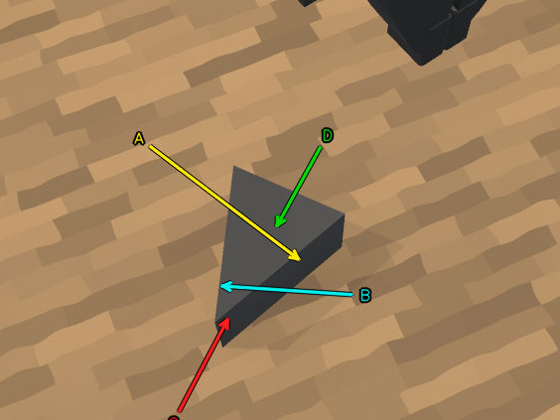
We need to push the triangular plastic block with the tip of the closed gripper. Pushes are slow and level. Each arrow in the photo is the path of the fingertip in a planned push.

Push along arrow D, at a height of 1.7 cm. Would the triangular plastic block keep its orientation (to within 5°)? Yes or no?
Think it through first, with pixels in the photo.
The push goes from (320, 147) to (277, 225).
In the photo, it goes mostly down.
The center of mass is at (266, 248). Projected to the push's height, it's at (266, 243).
The push's line passes through the center of mass.
Pushing down, through the center of mass, slides it with almost no turn.
Answer: Yes
